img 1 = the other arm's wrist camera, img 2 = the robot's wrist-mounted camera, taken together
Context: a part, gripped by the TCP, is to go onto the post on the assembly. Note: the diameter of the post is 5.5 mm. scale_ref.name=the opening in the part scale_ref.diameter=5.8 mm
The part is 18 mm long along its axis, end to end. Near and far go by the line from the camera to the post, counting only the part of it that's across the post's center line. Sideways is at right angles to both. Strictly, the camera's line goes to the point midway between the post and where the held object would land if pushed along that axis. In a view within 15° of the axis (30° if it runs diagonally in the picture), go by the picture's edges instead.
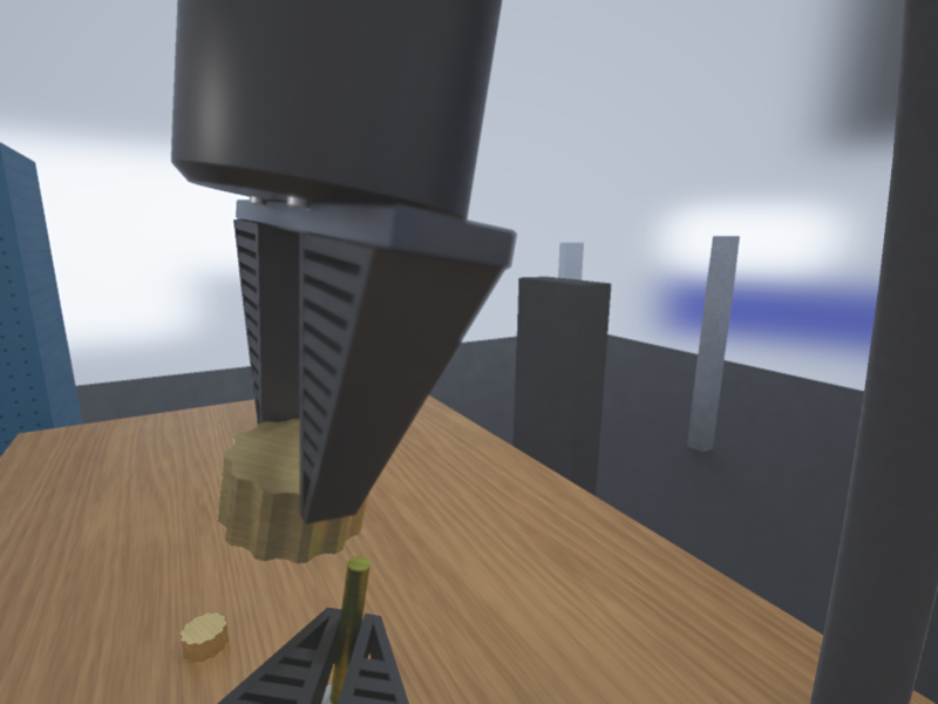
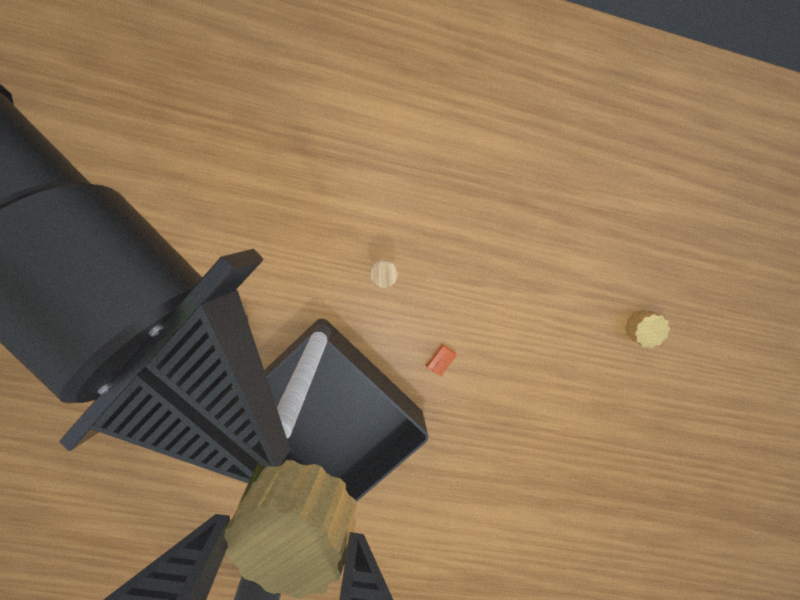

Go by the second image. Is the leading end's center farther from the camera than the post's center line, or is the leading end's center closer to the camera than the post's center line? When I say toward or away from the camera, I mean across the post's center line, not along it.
Closer
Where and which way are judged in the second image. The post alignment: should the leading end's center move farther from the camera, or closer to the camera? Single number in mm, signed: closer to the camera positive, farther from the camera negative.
-13.8
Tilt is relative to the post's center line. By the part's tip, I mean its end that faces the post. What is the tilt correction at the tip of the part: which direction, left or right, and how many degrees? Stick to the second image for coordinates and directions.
Left, 7°
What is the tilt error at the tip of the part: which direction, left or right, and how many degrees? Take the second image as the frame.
Right, 7°
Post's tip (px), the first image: (358, 563)
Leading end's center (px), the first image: (294, 513)
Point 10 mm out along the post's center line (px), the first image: (364, 526)
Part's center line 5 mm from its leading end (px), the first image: (297, 497)
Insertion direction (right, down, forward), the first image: [-0.16, 0.97, 0.19]
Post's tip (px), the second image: (245, 507)
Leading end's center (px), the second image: (304, 504)
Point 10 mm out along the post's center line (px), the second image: (234, 534)
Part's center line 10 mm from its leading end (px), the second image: (292, 530)
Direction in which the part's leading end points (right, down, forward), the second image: [0.14, -0.36, 0.92]
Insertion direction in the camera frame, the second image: [0.02, -0.38, 0.93]
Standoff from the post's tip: 3.8 mm
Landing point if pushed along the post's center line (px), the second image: (306, 494)
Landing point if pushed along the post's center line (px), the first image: (293, 526)
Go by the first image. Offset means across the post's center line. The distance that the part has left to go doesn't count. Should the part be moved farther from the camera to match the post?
No
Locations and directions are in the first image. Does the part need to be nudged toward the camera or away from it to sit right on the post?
Toward it
